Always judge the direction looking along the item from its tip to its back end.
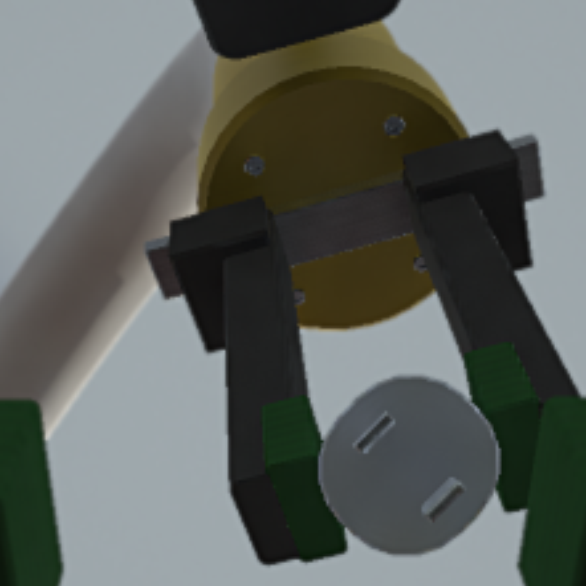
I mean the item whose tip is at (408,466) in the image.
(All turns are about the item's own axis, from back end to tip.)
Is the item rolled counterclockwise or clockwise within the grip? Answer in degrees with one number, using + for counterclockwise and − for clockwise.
31
